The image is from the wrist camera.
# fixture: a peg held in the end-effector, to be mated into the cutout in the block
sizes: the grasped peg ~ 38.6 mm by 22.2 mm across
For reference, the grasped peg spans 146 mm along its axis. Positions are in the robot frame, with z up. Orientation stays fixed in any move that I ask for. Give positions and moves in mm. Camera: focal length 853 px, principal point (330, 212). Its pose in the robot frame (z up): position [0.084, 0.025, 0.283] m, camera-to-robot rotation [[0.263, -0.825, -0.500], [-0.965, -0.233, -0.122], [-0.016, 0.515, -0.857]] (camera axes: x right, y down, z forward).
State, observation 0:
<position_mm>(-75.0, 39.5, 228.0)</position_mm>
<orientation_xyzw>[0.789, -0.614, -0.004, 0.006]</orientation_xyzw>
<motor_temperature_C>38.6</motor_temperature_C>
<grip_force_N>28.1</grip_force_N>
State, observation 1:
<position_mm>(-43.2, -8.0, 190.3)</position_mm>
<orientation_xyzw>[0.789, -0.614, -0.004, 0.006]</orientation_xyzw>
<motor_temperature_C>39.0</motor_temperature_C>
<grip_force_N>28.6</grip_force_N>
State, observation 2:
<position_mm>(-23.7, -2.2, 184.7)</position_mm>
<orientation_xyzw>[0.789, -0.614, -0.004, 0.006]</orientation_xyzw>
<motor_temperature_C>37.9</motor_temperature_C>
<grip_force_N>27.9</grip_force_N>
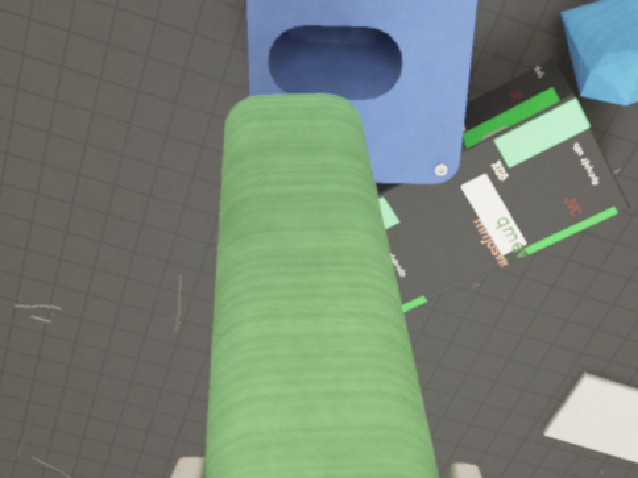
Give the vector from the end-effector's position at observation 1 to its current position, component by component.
(19.5, 5.8, -5.6)
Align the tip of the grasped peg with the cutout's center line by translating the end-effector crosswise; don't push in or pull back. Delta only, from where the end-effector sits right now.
(16.3, -7.4, 0.0)
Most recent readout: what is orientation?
[0.789, -0.614, -0.004, 0.006]
